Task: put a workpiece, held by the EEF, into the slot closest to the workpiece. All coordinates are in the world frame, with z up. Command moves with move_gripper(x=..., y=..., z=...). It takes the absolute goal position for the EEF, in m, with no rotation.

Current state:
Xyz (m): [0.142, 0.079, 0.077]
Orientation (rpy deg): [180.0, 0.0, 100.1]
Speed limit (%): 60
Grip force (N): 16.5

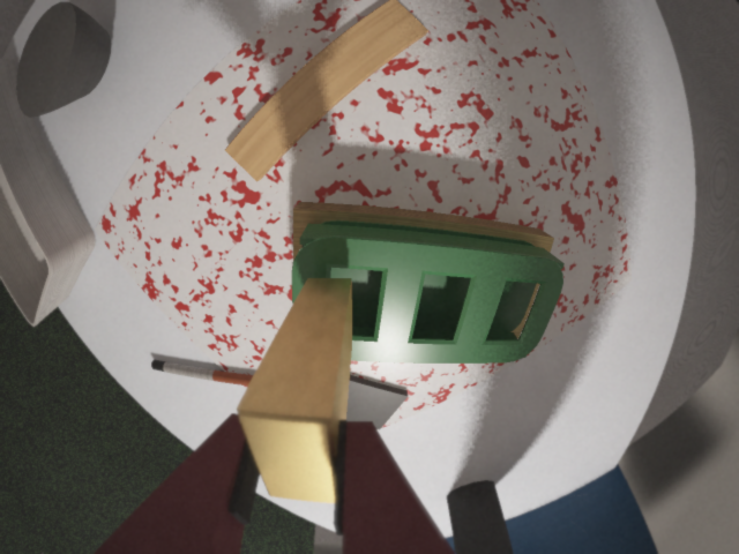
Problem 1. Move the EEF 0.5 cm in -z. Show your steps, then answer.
Now at [0.142, 0.079, 0.077]
Move by [0.000, 0.000, -0.005]
x: 0.142 + 0.000 = 0.142
y: 0.079 + 0.000 = 0.079
z: 0.077 - 0.005 = 0.072
Final answer: move_gripper(x=0.142, y=0.079, z=0.072)
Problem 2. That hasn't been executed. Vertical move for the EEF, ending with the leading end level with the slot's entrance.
move_gripper(x=0.142, y=0.079, z=0.066)
